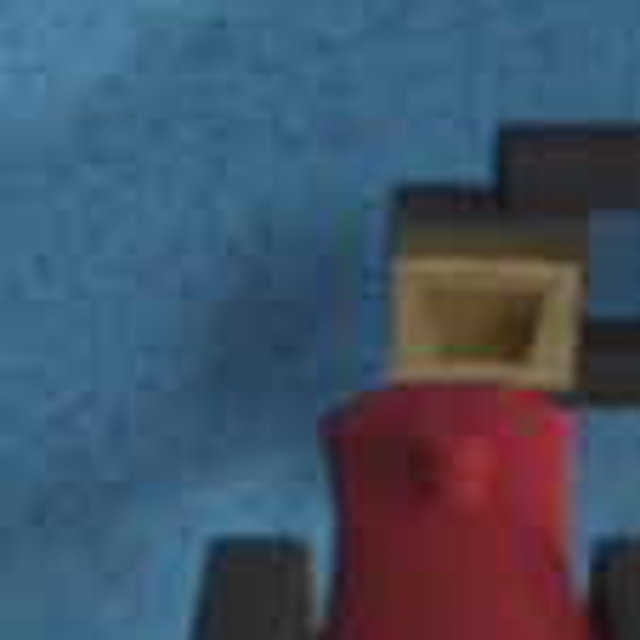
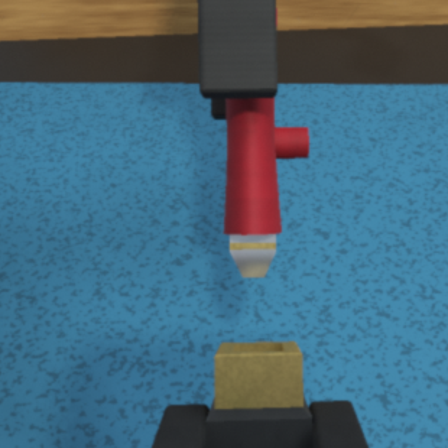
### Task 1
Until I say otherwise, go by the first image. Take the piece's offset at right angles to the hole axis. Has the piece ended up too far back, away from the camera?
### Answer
Yes

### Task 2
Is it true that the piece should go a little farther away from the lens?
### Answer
No

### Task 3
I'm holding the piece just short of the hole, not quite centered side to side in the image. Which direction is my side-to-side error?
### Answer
Leftward.

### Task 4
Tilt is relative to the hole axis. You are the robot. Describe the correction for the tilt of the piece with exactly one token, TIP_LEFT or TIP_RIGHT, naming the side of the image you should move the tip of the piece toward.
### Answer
TIP_RIGHT

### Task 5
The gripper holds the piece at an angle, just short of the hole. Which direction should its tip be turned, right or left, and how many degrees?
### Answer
Right, 4 degrees
